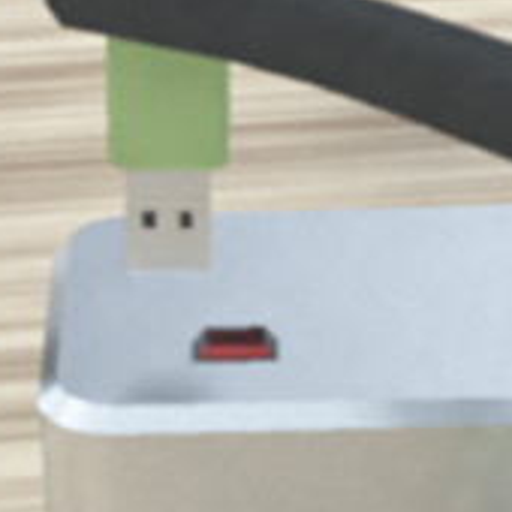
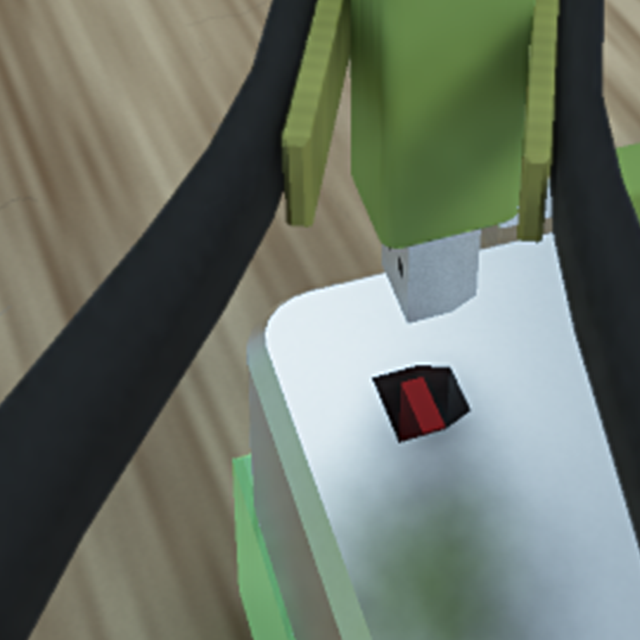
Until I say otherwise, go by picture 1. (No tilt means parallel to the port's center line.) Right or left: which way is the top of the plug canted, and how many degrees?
Right, 2 degrees

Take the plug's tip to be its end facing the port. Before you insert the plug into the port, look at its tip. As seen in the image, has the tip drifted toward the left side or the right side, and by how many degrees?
The left side, 2 degrees

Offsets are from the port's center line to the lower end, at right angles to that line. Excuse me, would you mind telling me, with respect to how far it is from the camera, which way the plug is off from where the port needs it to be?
Too far from the camera

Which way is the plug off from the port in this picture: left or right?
left

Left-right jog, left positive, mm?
-6 mm

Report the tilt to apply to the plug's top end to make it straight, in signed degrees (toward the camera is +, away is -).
-2°

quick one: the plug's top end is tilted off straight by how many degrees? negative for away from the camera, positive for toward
+2°

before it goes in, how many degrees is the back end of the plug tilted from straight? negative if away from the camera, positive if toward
+2°
